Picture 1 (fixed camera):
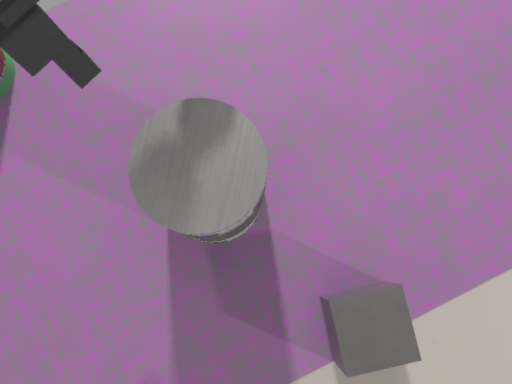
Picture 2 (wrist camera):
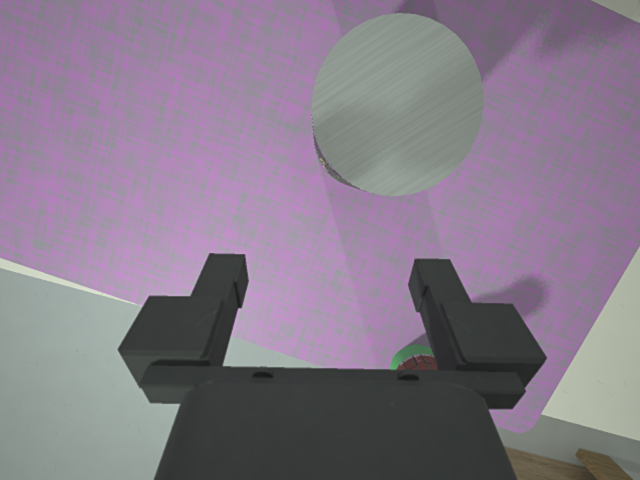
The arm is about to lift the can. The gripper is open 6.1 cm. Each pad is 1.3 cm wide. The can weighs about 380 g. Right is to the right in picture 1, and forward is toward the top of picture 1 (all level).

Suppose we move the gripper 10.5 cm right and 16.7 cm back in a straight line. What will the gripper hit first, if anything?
Nothing
